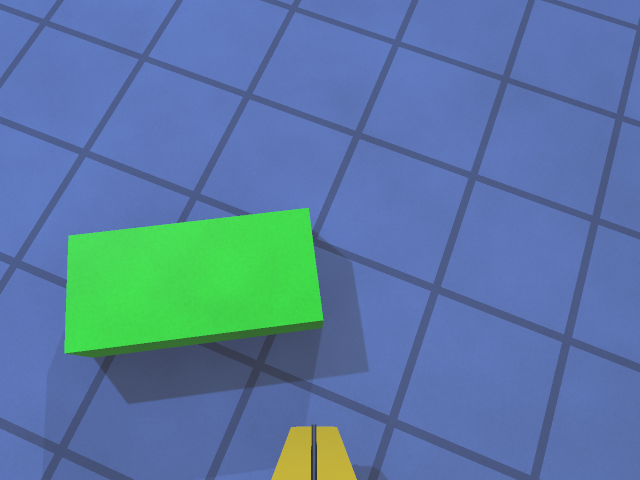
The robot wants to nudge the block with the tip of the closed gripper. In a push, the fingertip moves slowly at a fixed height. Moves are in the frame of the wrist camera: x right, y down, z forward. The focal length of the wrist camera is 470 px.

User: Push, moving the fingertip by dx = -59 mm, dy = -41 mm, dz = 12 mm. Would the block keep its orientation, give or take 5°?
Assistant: No.

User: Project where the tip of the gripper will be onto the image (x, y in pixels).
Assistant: (123, 288)

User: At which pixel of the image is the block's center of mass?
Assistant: (199, 283)

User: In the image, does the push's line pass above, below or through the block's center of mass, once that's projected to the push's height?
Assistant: Below it
